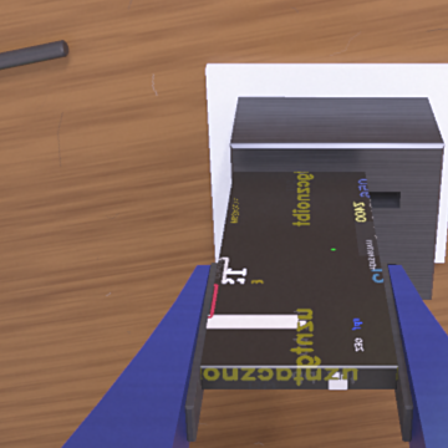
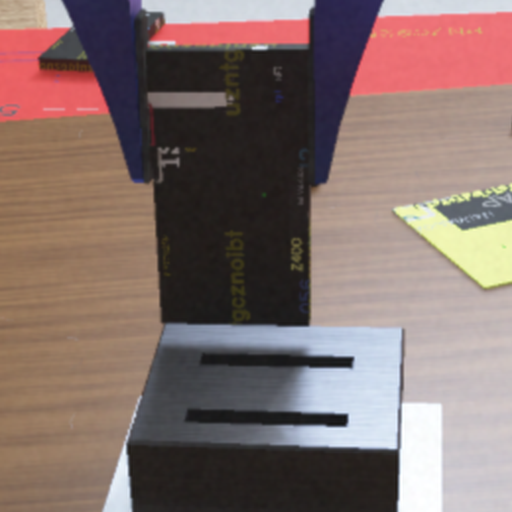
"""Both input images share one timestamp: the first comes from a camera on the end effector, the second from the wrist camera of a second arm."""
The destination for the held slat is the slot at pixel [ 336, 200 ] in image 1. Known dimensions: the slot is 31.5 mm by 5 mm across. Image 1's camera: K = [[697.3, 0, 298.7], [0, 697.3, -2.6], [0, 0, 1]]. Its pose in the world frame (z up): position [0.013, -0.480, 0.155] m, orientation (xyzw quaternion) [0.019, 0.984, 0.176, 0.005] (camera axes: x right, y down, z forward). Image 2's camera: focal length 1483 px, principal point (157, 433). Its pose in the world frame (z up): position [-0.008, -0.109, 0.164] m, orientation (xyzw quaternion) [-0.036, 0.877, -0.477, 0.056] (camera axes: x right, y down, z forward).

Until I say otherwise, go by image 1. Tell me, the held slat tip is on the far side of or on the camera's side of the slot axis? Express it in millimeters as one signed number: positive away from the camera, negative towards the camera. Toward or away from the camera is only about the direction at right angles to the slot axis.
-9.2
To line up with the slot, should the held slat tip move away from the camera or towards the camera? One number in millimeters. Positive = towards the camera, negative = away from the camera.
-9.2
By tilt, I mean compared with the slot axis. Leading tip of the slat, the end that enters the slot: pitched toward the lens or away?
Away
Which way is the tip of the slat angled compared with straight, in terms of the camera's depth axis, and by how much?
Away from the camera, 3°
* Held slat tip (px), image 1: (299, 180)
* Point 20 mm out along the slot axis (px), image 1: (341, 256)
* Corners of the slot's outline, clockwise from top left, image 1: (272, 191), (400, 191), (399, 208), (273, 208)
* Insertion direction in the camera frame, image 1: [0.00, -0.35, 0.94]
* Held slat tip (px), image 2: (235, 321)
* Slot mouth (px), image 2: (276, 360)
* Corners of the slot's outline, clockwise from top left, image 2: (202, 352), (354, 356), (353, 368), (199, 365)
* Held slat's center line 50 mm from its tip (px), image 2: (229, 86)
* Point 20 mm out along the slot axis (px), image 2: (274, 273)
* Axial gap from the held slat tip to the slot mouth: 4.3 mm
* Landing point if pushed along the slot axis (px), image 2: (236, 338)
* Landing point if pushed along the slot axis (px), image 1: (299, 169)
